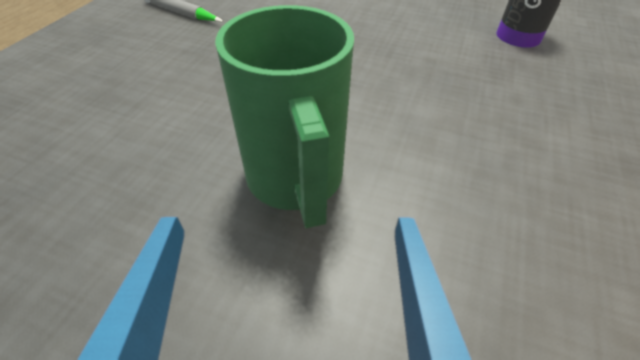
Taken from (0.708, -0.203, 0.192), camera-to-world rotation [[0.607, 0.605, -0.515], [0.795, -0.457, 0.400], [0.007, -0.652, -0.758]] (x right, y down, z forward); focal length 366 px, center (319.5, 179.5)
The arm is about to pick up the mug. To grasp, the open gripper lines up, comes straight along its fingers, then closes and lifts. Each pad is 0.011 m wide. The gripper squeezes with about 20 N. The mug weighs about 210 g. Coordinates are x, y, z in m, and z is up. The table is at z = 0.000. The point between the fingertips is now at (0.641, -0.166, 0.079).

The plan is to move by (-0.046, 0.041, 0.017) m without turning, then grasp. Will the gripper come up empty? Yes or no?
Yes

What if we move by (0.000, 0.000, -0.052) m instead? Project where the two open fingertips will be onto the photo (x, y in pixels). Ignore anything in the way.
(211, 285) and (378, 285)

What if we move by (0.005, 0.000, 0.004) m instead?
(183, 227) and (407, 227)

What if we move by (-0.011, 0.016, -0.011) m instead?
(213, 202) and (400, 202)

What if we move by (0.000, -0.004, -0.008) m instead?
(177, 240) and (385, 240)
